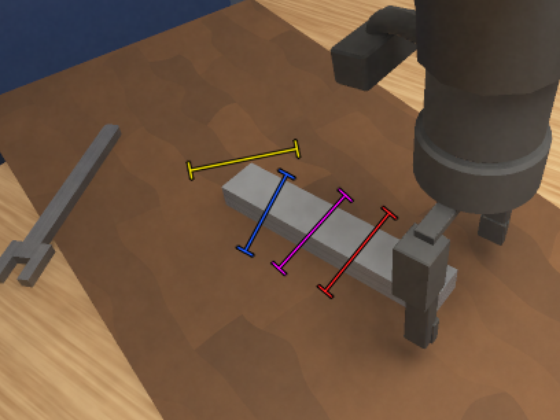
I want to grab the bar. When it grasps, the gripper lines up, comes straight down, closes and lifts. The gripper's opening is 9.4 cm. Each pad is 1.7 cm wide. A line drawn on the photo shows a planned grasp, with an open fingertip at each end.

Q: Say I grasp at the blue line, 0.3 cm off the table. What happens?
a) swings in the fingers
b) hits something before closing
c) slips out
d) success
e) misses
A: a
